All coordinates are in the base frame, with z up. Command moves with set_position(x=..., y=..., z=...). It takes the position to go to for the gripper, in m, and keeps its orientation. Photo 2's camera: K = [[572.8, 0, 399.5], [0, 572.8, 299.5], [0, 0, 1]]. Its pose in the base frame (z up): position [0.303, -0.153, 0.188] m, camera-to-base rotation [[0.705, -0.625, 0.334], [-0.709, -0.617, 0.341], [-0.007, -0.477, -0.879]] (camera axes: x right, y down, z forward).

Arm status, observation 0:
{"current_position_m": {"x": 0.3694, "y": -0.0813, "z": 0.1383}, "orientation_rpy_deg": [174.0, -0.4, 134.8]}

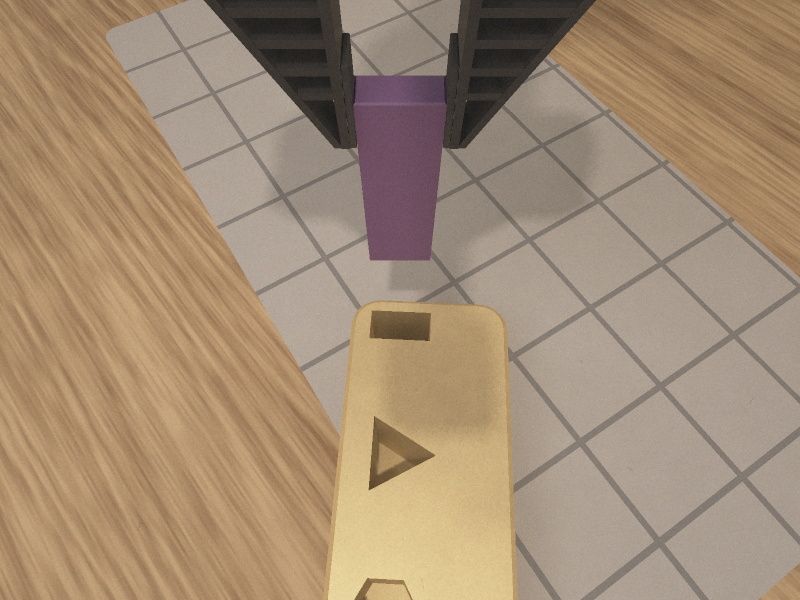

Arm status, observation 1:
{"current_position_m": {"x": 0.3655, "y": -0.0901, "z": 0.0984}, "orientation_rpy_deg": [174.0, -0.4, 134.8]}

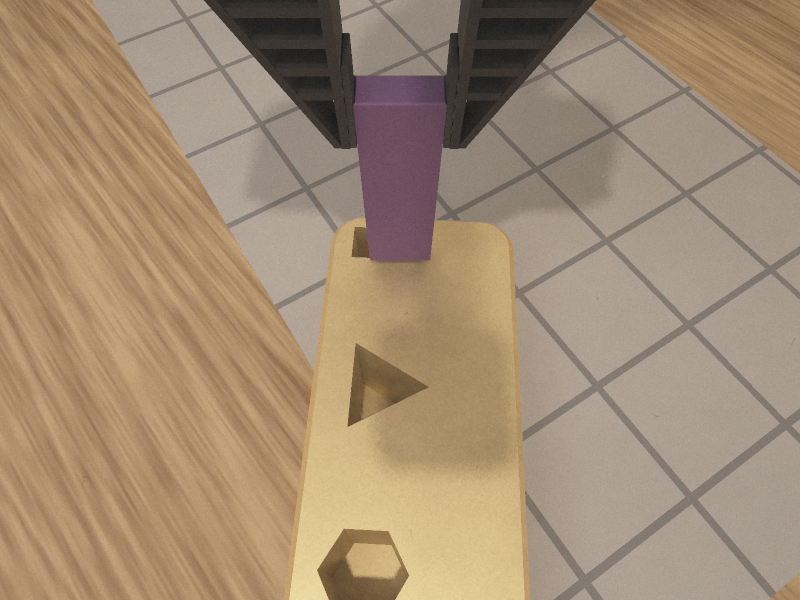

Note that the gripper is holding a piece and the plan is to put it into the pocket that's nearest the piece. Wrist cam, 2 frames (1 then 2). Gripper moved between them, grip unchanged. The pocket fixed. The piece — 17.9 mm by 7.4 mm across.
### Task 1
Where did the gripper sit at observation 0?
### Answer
{"x": 0.3694, "y": -0.0813, "z": 0.1383}

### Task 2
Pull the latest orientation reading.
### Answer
[174.0, -0.4, 134.8]

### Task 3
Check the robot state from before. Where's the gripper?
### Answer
{"x": 0.3655, "y": -0.0901, "z": 0.0984}
